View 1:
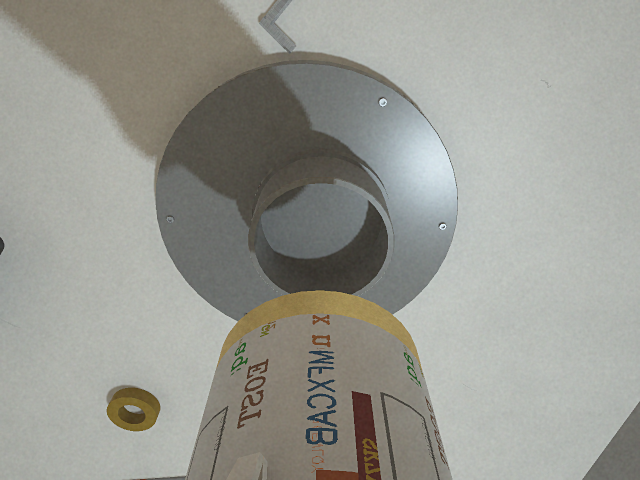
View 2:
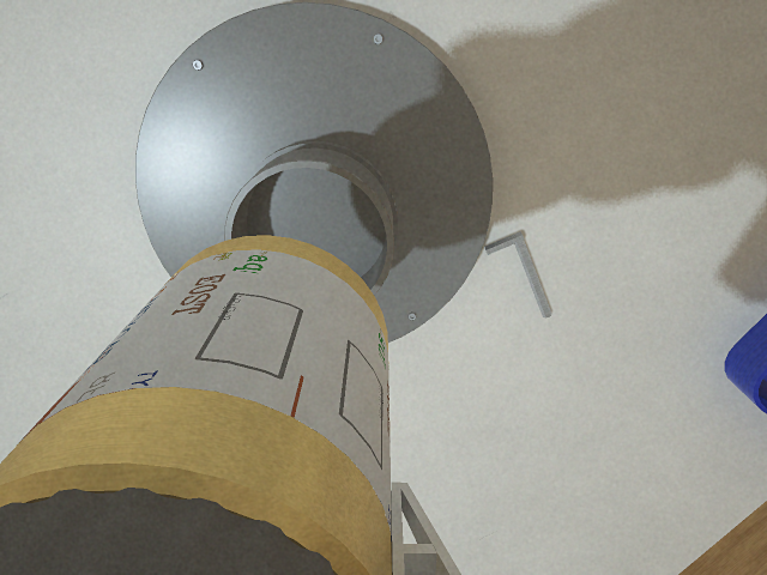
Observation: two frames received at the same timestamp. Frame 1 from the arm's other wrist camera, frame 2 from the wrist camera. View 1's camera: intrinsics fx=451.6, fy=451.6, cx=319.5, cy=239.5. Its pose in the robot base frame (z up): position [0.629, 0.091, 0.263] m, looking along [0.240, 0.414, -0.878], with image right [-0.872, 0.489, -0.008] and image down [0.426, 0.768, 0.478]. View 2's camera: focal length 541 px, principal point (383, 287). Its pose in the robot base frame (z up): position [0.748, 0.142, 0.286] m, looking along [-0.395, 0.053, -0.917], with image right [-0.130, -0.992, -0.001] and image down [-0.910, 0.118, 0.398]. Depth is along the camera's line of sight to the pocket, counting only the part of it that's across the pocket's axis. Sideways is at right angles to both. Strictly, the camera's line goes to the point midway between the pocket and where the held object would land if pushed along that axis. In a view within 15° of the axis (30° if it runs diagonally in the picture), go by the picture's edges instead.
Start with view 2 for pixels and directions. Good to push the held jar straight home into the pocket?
Yes. It's lined up and straight, so slide it straight in.
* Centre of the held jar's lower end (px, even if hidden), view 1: (319, 368)
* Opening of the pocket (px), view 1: (321, 246)
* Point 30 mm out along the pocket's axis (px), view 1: (320, 281)
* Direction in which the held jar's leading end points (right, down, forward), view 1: [0.00, -0.47, 0.88]
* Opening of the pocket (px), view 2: (309, 245)
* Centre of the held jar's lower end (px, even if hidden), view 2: (274, 341)
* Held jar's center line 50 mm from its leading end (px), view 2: (225, 474)
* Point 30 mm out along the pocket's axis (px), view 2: (298, 273)
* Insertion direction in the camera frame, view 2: [0.00, -0.40, 0.92]
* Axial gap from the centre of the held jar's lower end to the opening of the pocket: 79.7 mm
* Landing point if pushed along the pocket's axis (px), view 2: (310, 245)
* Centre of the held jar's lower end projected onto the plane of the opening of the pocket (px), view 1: (320, 245)
